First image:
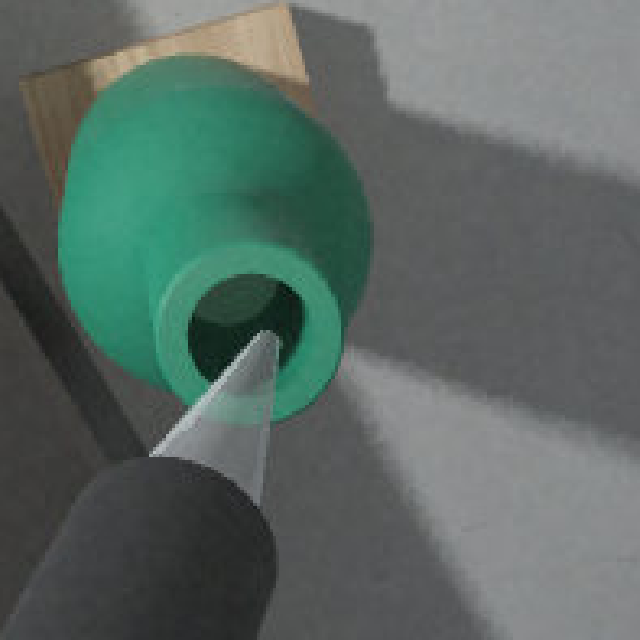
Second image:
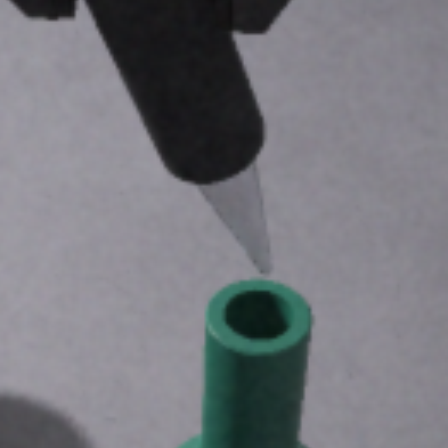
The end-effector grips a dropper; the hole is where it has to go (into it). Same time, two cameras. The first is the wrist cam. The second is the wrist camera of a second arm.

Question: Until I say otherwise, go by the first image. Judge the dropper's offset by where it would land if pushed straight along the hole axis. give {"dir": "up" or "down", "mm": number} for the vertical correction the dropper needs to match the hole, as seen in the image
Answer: {"dir": "down", "mm": 1.2}
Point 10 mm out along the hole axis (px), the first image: [260, 360]
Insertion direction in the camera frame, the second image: [0.01, 0.71, 0.70]
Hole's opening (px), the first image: [250, 335]
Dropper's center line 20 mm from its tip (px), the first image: [215, 457]
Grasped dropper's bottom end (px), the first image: [267, 342]
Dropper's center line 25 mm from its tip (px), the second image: [226, 175]
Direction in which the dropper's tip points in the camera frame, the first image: [0.29, -0.40, 0.87]
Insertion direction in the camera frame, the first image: [0.02, -0.18, 0.98]
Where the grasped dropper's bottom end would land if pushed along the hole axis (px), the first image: [259, 321]
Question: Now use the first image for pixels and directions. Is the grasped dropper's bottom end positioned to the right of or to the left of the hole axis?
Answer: Right
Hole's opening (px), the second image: [258, 314]
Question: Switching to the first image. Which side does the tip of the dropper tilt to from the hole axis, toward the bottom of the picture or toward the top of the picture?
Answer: Up
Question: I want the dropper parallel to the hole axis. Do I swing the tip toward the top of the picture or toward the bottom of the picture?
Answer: Down
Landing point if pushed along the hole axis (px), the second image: [263, 309]
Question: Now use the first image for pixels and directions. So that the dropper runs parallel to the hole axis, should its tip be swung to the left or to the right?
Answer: Left
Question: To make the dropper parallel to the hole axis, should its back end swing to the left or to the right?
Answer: Right
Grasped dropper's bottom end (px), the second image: [266, 270]
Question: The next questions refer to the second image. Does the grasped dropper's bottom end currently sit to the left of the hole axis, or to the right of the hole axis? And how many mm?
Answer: 0.7 mm right
